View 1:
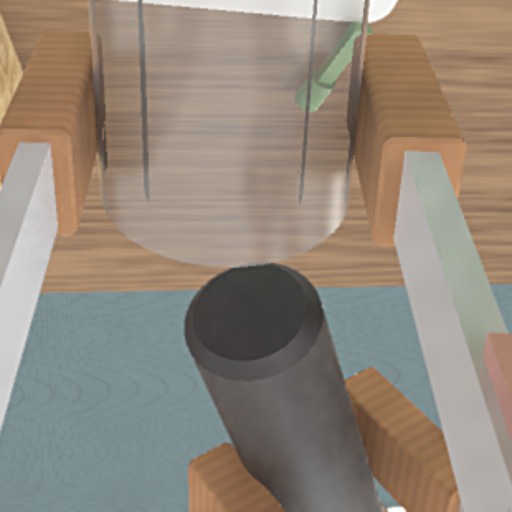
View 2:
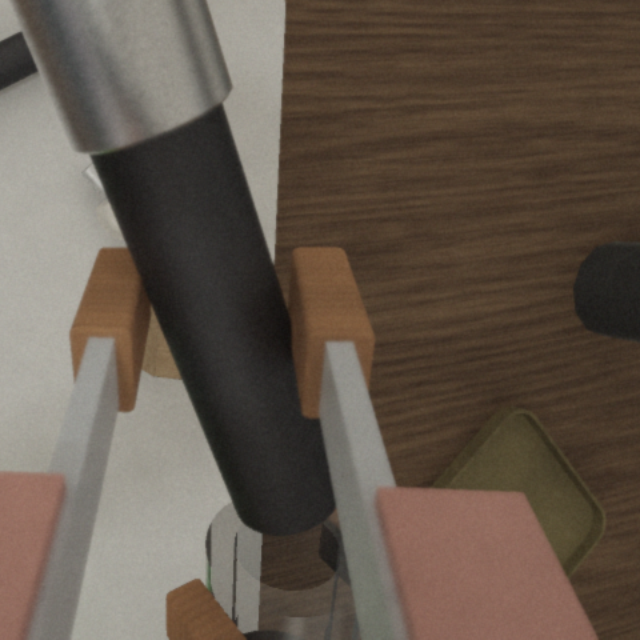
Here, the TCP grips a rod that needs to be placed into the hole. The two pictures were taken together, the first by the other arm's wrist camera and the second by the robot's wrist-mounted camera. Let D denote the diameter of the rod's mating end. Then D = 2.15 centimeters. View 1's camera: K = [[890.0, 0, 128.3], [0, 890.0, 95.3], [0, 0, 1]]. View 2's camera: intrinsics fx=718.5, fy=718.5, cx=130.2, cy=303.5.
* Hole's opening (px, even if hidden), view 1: (222, 185)
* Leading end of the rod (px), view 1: (248, 310)
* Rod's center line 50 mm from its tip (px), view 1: (310, 473)
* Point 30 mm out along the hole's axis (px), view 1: (219, 337)
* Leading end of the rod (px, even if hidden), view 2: (290, 500)
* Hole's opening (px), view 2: (286, 547)
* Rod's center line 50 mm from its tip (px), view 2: (212, 287)
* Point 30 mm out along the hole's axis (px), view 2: (295, 439)
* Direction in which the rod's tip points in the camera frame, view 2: [0.35, 0.83, 0.42]
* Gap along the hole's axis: 19.7 mm
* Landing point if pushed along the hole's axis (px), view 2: (284, 569)
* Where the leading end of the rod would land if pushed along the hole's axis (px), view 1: (253, 205)
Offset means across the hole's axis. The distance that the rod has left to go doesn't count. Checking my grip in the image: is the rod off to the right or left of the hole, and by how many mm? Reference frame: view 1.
Right, 4.4 mm
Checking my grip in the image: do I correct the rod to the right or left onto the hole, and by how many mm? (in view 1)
Left, 4.4 mm
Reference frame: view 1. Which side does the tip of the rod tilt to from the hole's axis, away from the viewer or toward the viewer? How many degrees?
Toward, 10.6 degrees
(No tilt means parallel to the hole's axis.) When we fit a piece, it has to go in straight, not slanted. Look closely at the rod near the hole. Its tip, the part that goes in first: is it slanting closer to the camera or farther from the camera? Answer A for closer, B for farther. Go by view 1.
A
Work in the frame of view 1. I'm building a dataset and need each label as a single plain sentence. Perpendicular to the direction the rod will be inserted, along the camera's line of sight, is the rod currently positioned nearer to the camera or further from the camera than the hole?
It is positioned nearer to the camera.
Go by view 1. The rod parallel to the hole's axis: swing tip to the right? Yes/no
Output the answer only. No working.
Yes
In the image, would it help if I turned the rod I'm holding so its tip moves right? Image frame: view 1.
Yes
